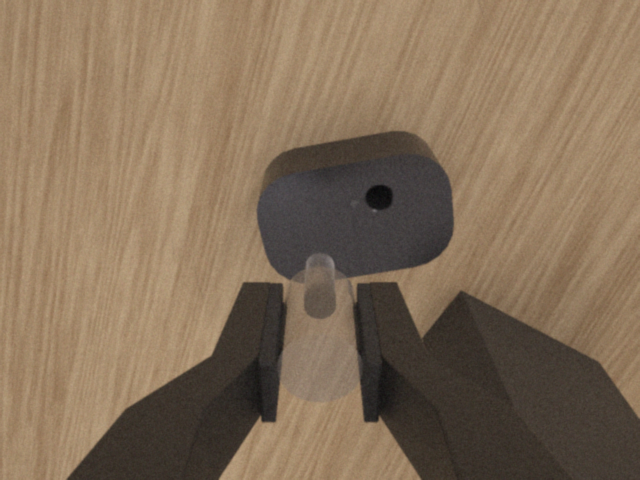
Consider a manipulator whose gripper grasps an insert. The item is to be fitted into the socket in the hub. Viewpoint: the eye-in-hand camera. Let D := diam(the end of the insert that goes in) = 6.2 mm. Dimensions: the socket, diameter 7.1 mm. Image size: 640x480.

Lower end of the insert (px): [320, 265]
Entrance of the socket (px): [379, 198]
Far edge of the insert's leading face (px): [322, 277]
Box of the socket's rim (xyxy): [365, 185, 392, 210]
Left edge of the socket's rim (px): [365, 200]
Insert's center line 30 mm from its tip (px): [320, 348]
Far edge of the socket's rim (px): [380, 210]
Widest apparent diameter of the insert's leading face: 29 px
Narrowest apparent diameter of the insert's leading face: 25 px
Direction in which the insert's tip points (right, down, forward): [0.00, -0.43, 0.91]
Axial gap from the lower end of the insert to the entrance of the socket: 28.1 mm
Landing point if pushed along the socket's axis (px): [318, 212]

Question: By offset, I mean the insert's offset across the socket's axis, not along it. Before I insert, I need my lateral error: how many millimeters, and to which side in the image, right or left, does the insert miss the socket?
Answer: 16.4 mm, left

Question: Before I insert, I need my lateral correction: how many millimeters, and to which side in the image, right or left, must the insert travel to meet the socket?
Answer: 16.4 mm, right

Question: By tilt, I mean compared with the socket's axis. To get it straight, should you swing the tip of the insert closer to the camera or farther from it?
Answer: closer

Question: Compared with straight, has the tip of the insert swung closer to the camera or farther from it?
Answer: farther

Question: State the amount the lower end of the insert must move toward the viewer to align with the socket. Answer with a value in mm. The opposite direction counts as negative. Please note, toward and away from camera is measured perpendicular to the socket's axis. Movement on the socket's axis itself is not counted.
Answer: 1.1

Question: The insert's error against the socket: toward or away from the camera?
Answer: Away

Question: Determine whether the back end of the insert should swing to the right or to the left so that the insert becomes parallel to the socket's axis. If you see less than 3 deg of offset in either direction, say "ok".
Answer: ok
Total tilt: 2.2 deg
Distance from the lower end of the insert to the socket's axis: 16.4 mm
